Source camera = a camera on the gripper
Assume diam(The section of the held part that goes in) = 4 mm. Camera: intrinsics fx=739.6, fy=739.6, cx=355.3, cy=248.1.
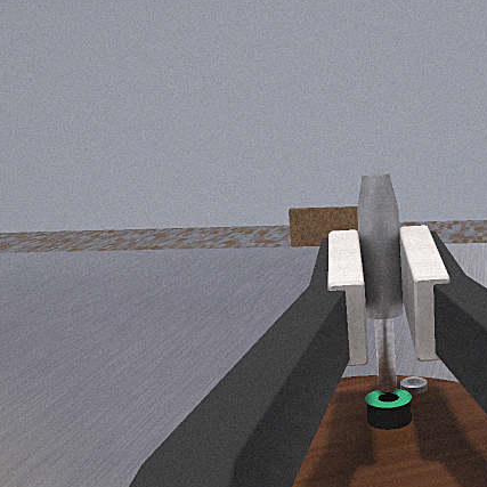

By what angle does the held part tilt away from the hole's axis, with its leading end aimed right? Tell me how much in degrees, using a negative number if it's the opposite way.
0
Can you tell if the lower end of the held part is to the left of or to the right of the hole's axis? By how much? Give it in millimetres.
0.1 mm left
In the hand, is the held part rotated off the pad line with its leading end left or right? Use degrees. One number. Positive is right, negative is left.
0
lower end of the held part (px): (387, 391)
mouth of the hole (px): (388, 397)
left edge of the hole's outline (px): (377, 398)
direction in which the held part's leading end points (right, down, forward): [0.06, 0.98, 0.21]
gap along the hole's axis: 1.6 mm
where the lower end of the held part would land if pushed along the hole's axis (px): (388, 397)
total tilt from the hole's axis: 0°
